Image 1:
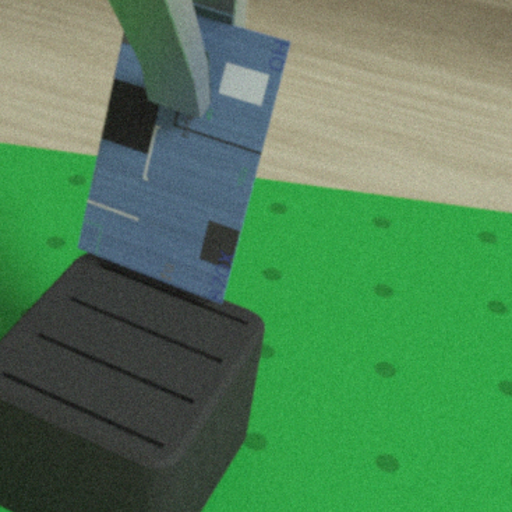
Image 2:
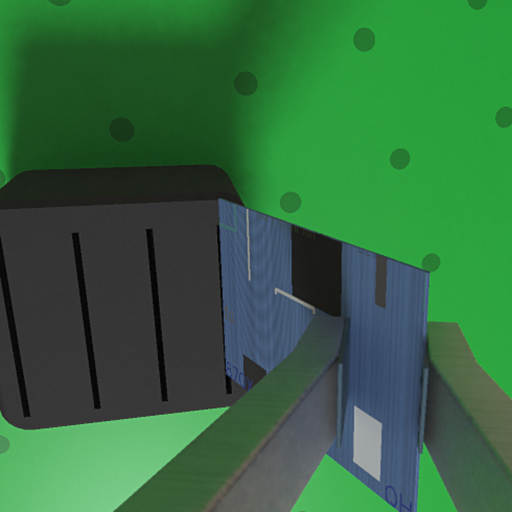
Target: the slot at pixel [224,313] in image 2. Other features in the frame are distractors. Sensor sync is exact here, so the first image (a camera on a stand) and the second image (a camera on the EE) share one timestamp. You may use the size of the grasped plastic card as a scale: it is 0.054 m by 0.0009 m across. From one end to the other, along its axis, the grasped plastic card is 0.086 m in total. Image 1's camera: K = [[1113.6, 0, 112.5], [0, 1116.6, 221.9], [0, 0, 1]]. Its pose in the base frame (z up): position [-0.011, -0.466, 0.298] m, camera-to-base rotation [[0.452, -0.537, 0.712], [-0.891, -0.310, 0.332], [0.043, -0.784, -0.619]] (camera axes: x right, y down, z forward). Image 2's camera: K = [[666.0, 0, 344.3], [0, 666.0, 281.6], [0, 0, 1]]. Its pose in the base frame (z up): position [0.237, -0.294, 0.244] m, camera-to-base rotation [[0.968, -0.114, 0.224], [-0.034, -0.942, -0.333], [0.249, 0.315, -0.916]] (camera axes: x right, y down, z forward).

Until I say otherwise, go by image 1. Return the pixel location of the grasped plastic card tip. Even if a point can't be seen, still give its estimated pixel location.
(147, 275)

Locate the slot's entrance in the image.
(171, 293)

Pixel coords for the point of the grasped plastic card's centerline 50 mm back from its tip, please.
(182, 130)

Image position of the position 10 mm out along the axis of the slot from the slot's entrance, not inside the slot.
(173, 270)

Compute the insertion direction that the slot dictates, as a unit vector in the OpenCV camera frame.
[-0.04, 0.78, 0.62]

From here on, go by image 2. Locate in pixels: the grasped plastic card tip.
(223, 289)

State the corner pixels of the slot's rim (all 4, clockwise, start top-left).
(216, 226), (223, 226), (232, 392), (226, 392)

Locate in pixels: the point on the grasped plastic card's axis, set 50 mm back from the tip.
(318, 345)

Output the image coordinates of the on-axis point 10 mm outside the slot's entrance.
(227, 325)

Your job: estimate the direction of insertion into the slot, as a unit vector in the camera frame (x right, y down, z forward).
[-0.25, -0.31, 0.92]

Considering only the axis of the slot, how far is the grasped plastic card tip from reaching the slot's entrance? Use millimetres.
3.8 mm

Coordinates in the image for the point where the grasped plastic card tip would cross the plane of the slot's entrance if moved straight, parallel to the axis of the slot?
(222, 285)

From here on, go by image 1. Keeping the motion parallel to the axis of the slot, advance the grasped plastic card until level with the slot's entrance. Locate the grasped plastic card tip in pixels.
(147, 284)

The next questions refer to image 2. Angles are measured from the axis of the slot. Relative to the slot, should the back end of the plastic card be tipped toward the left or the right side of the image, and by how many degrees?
Toward the left side, 21 degrees

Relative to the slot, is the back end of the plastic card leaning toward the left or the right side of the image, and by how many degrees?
Toward the right side, 21 degrees

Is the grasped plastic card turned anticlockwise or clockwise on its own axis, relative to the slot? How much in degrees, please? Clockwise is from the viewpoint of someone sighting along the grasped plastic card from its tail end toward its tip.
clockwise, 1°

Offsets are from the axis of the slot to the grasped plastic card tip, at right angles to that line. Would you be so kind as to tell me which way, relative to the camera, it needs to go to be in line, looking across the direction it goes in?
Away from the camera

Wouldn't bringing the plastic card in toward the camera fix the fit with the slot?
No
